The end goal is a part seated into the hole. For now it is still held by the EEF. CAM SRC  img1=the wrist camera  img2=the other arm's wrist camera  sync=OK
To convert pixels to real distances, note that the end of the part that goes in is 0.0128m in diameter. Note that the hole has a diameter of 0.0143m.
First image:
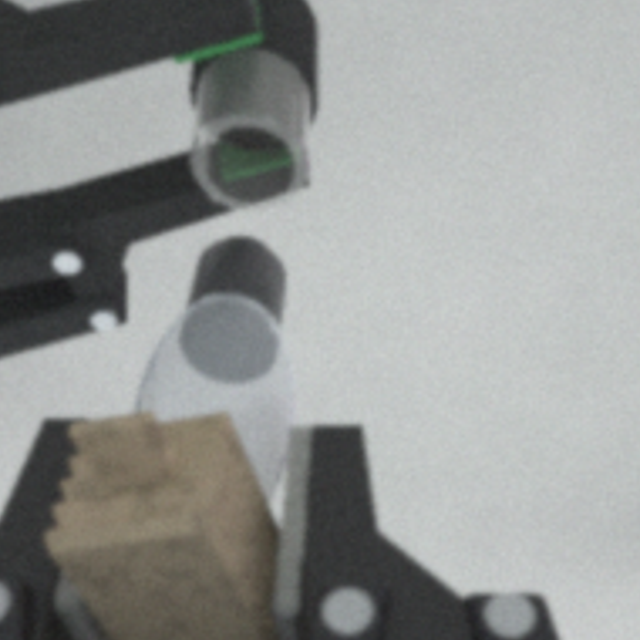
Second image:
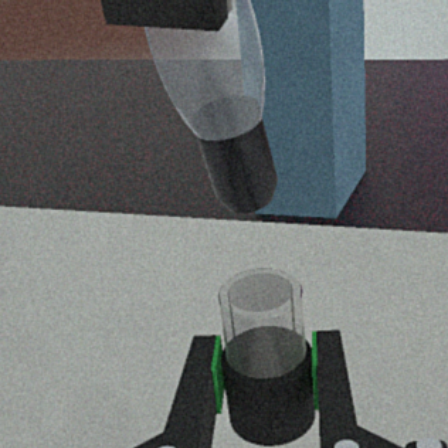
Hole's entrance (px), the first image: [250, 165]
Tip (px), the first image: [244, 263]
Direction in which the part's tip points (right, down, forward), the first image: [-0.01, -0.73, 0.69]
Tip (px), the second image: [250, 200]
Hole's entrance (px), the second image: [260, 291]
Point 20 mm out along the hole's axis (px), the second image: [252, 212]
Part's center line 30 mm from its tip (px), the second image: [208, 54]
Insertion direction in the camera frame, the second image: [0.06, 0.77, 0.64]
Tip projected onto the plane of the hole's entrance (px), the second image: [259, 291]
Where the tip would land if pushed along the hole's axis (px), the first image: [250, 165]

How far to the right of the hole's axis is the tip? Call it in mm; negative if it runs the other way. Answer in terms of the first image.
0.0

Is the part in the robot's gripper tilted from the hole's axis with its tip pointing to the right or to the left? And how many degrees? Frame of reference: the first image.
Right, 4 degrees

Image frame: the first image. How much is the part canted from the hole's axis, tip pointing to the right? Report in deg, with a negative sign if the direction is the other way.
4

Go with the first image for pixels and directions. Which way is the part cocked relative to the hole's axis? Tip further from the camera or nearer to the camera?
Further
